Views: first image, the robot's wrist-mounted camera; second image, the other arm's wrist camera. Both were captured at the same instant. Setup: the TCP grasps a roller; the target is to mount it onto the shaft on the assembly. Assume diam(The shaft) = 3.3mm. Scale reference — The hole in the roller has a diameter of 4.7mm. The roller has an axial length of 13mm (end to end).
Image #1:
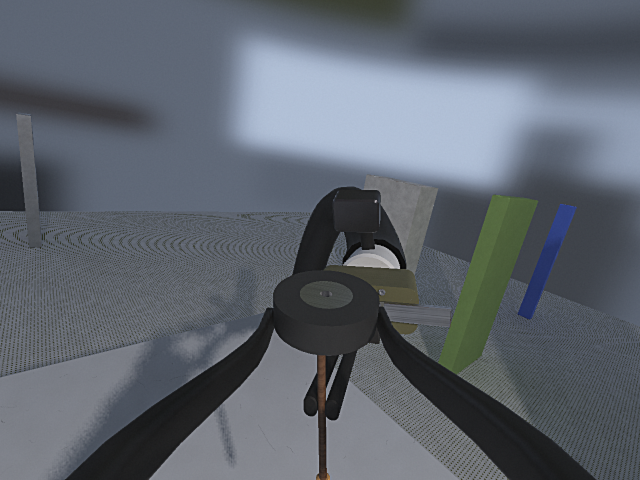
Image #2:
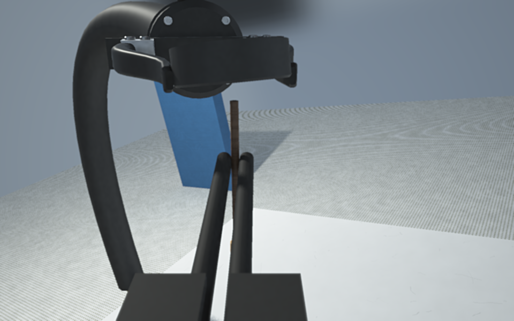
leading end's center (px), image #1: (324, 321)
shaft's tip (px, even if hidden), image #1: (321, 349)
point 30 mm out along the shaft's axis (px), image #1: (319, 276)
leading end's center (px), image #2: (233, 82)
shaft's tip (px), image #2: (234, 100)
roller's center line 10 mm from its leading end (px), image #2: (230, 53)
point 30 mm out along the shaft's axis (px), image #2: (232, 17)
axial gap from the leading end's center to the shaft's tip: 8.2 mm
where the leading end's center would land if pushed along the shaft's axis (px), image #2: (233, 105)
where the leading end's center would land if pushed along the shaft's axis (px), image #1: (324, 339)

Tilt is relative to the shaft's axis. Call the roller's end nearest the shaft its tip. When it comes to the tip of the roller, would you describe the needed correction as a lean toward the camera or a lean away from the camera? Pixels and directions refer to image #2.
Away

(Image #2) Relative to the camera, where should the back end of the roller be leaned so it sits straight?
Toward the camera

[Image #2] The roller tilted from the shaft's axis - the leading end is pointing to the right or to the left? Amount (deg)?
5° right

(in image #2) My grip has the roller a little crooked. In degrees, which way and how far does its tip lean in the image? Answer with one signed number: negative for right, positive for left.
-5°

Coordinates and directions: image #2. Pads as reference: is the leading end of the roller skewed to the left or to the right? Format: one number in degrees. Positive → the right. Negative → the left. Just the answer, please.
3

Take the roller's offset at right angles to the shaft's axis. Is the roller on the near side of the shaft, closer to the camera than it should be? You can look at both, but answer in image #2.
Yes

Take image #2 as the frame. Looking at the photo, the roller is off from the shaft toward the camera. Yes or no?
Yes

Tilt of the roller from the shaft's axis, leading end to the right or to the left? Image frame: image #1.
left

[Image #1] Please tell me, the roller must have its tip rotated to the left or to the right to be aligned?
To the right.

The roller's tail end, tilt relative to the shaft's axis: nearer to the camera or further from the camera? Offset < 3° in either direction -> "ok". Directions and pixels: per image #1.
nearer

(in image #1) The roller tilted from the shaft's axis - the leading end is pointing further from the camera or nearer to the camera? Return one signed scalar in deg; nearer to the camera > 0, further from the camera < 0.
-9
